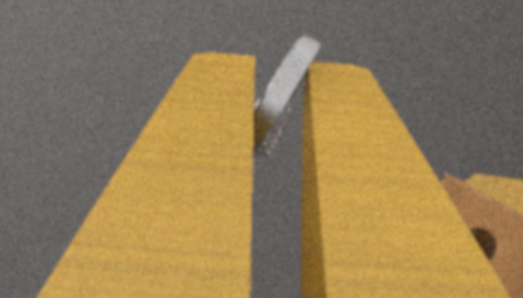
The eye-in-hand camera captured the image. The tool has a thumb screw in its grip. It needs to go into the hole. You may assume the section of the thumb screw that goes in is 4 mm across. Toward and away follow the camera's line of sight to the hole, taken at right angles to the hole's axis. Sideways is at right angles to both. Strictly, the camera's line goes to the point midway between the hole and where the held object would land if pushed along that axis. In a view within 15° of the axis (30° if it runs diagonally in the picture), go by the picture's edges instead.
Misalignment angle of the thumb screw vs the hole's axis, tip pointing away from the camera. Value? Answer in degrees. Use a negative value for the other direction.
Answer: 4
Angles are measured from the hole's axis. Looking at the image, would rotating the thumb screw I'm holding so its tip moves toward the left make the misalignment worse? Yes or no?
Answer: Yes
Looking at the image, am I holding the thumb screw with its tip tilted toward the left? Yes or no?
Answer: Yes
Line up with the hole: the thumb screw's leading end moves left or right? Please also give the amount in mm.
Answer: right, 31.0 mm
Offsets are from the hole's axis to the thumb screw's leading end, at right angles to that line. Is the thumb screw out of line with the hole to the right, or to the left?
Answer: left
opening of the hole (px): (480, 244)
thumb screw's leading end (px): (255, 146)
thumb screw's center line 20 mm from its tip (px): (282, 88)
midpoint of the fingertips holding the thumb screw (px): (279, 71)
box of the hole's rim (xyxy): [463, 227, 497, 261]
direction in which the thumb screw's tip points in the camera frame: [-0.18, 0.29, 0.94]
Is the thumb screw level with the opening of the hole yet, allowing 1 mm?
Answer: yes
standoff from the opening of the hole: 0.4 mm
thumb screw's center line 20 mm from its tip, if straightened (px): (270, 68)
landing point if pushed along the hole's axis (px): (255, 147)
